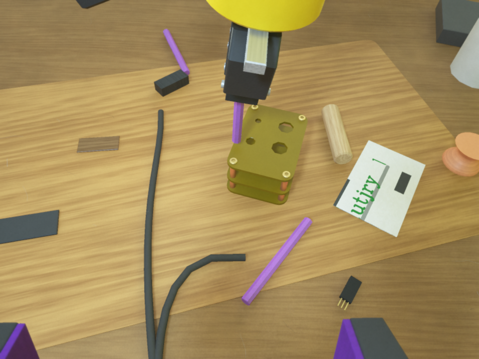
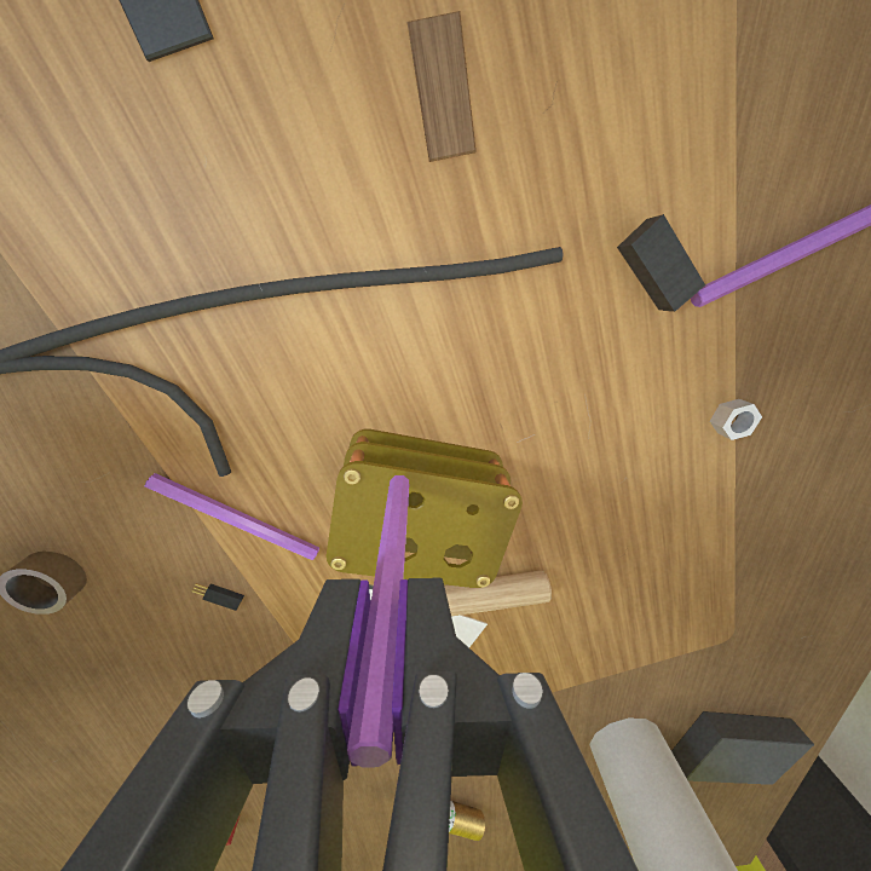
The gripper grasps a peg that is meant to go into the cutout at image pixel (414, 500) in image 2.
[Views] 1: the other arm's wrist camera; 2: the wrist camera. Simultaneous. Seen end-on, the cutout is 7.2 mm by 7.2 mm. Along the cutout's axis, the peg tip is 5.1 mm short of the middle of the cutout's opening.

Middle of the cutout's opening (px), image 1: x=250, y=140
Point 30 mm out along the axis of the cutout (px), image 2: x=415, y=553
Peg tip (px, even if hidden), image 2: x=399, y=483
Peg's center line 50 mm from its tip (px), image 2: x=387, y=592

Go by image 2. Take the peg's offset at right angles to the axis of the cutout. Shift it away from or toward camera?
Away

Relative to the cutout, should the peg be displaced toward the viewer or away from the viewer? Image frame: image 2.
Away from the viewer
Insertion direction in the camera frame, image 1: [-0.03, 0.58, 0.81]
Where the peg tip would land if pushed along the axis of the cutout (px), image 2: x=400, y=476

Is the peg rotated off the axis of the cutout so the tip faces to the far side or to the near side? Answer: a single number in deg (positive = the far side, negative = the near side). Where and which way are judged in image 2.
-1

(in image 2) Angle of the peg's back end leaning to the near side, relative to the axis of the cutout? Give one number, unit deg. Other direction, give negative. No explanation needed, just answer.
-1
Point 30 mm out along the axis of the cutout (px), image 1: x=253, y=113
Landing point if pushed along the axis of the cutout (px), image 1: x=236, y=144
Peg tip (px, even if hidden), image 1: x=236, y=140
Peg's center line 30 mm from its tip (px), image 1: x=238, y=113

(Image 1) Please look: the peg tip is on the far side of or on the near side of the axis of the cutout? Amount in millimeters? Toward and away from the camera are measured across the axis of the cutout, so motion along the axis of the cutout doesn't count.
Near side, 5.0 mm

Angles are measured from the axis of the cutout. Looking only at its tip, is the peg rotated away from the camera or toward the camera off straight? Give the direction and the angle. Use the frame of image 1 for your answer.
Away from the camera, 2°
